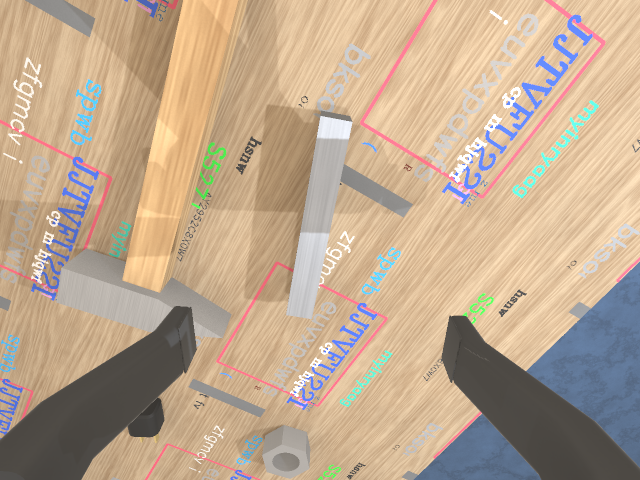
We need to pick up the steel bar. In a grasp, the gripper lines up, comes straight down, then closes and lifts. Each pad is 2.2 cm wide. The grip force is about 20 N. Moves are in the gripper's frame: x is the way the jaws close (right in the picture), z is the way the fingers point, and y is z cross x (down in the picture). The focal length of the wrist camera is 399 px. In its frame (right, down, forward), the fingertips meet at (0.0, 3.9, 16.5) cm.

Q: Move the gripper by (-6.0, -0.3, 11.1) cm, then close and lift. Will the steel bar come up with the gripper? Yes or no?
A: No
